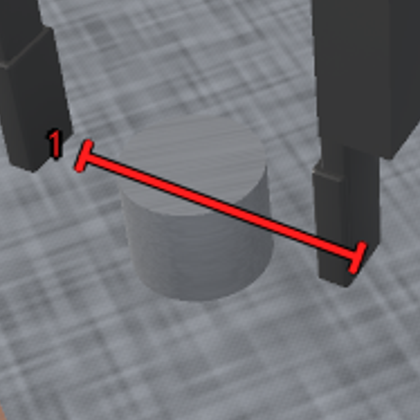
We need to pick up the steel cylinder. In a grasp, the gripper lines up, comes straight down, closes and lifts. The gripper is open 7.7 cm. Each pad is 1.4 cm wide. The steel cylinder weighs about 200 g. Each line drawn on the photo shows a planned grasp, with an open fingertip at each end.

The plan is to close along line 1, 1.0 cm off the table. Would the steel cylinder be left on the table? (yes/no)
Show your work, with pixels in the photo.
Open fingertips: [83, 155] and [357, 257]
Way in: clear.
The fingers overlap it by 1.8 cm from their tips.
Width at the pads: 3.3 cm
Once gripped, the pads press on it head-on.
Weight: about 200 g
Center of mass: [197, 207], 0.6 cm horizontally from the middle of where it's gripped
The pads can hold that.
Answer: no
